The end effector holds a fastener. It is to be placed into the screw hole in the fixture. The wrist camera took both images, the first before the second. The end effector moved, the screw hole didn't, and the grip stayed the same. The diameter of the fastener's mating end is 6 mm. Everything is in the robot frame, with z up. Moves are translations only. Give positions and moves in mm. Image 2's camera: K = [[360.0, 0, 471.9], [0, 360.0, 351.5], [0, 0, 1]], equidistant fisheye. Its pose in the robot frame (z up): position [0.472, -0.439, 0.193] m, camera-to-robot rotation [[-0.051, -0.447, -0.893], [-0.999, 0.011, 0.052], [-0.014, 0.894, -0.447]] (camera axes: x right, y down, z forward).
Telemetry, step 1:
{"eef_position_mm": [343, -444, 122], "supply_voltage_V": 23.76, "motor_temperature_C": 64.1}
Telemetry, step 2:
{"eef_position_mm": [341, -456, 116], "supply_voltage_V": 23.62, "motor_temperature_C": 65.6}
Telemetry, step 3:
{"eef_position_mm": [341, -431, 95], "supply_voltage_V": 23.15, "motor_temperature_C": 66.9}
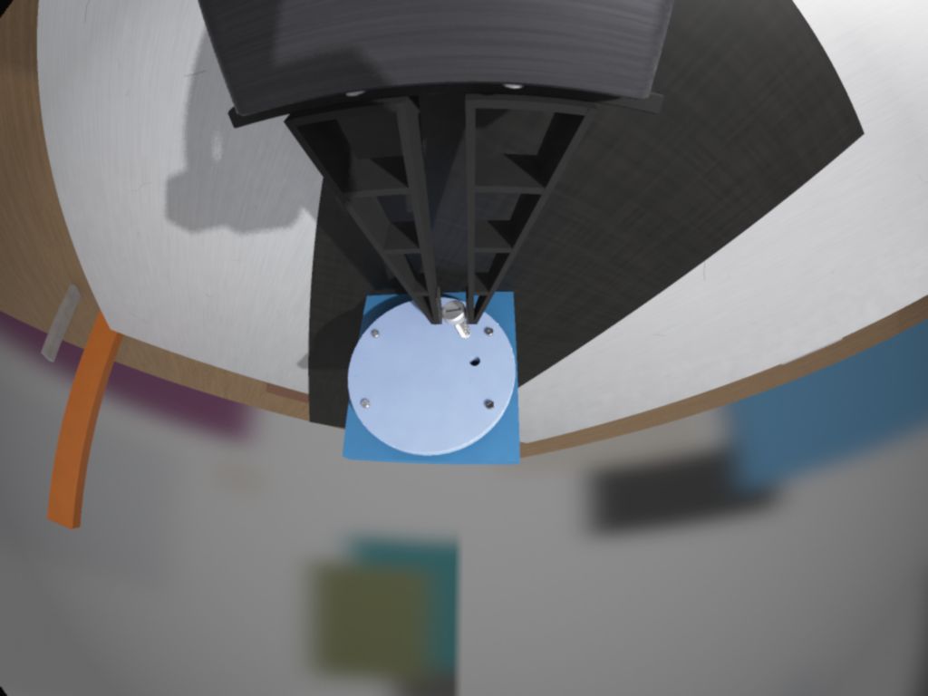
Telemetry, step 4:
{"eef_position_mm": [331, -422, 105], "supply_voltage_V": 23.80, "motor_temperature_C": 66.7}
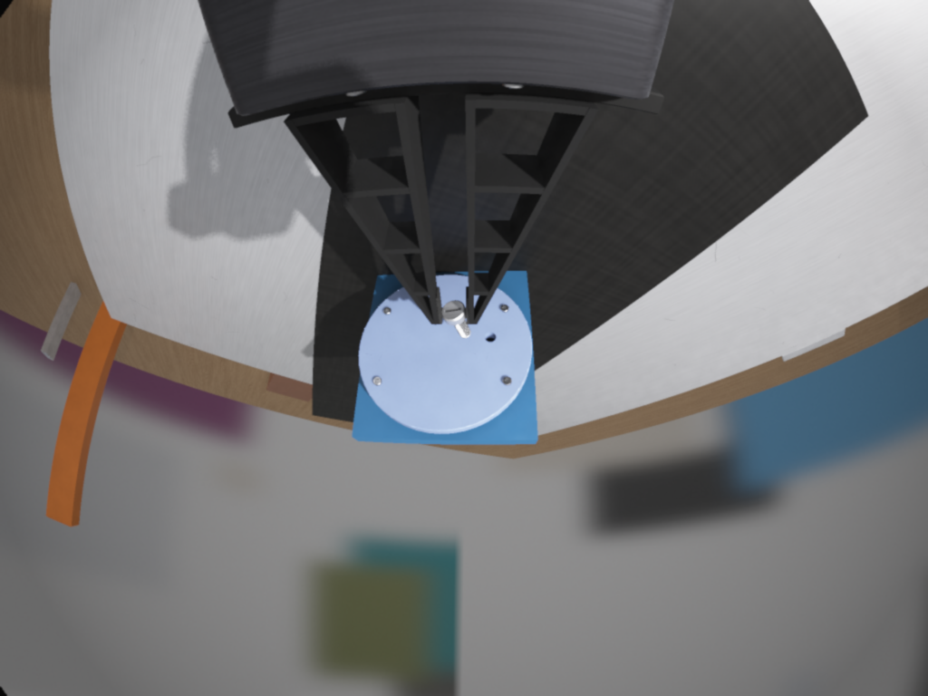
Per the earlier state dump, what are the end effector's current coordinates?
[331, -422, 105]

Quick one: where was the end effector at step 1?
[343, -444, 122]
